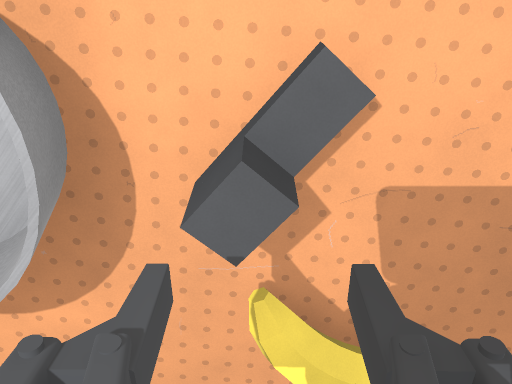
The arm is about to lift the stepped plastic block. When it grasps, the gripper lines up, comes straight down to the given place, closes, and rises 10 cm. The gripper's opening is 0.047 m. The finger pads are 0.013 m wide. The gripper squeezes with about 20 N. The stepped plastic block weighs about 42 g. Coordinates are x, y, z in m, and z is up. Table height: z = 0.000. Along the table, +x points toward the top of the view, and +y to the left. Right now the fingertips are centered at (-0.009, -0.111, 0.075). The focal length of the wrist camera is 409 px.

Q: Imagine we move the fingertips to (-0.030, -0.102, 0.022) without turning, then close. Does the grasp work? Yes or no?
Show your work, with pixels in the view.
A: Open fingertips: (180, 240) and (297, 240)
Their height above the table: 0.022 m
Way in: clear.
The fingers overlap it by 0.015 m from their tips.
They only catch its edge, so the first finger pushes it aside.
Answer: No
